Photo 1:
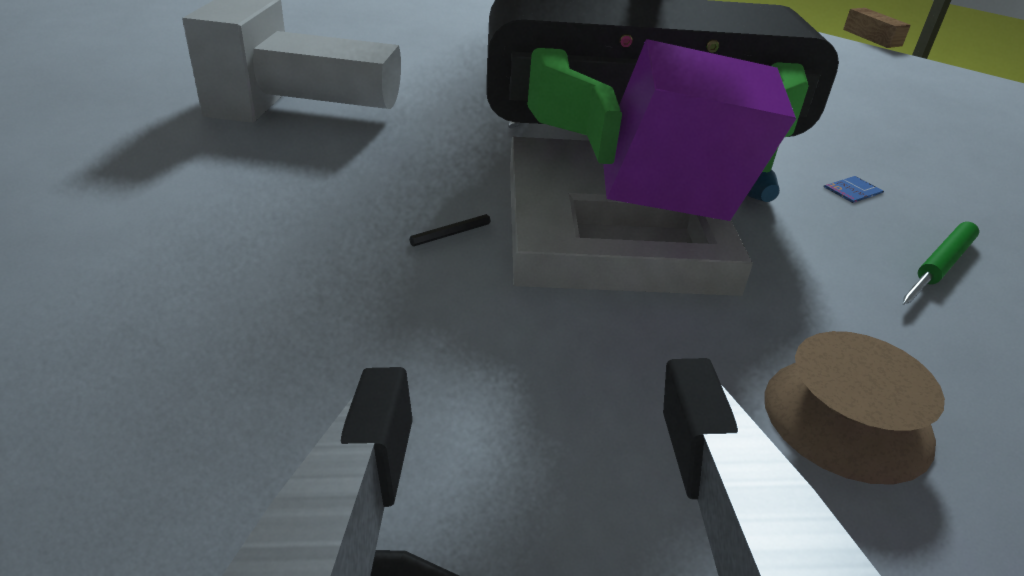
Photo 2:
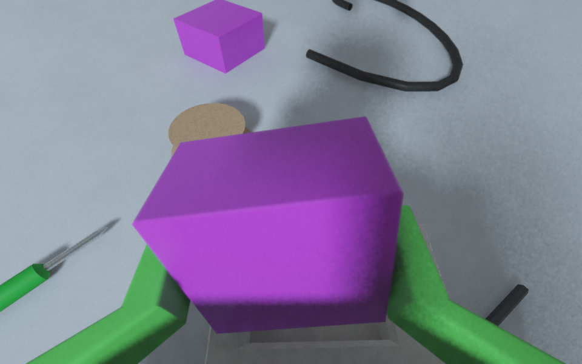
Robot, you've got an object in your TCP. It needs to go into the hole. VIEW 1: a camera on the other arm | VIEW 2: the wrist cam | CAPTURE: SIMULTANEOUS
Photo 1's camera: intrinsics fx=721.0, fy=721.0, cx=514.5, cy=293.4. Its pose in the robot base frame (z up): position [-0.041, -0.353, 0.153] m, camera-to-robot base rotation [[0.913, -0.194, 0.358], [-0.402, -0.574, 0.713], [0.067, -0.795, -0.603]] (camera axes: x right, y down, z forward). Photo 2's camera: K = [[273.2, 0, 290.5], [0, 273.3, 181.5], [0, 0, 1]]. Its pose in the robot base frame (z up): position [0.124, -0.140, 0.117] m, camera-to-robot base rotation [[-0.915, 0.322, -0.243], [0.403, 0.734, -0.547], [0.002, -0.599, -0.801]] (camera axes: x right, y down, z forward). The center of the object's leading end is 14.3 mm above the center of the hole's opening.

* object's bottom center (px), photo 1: (664, 184)
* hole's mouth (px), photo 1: (640, 217)
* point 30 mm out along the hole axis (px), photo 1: (654, 144)
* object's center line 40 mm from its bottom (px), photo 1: (710, 95)
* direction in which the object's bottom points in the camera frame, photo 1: [-0.22, 0.61, 0.76]
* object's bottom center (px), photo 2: (297, 282)
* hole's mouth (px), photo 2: (315, 294)
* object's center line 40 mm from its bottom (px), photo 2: (272, 186)
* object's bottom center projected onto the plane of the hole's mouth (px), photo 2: (296, 295)
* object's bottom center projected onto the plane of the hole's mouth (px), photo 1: (657, 218)

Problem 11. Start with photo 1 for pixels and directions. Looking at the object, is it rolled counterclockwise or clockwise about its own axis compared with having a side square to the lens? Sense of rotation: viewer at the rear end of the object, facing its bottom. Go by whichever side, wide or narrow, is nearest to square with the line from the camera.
counterclockwise

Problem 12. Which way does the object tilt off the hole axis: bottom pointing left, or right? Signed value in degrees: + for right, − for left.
-12.1

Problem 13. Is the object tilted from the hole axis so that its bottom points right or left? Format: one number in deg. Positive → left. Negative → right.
12.1

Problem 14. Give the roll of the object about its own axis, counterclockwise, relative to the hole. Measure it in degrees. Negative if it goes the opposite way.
0.1

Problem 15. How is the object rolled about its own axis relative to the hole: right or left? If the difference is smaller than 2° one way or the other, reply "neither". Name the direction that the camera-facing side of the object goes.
neither

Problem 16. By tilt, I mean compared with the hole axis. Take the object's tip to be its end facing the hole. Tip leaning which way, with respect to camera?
Away from the camera.

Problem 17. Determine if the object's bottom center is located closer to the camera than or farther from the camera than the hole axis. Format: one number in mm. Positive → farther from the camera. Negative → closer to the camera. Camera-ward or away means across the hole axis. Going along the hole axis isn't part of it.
1.8

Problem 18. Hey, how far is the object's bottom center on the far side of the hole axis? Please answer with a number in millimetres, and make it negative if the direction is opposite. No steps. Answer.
1.8

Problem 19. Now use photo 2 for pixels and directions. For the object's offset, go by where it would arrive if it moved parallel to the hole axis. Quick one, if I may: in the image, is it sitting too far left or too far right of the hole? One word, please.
left

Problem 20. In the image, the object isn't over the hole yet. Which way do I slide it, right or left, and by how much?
Right, 6.6 mm
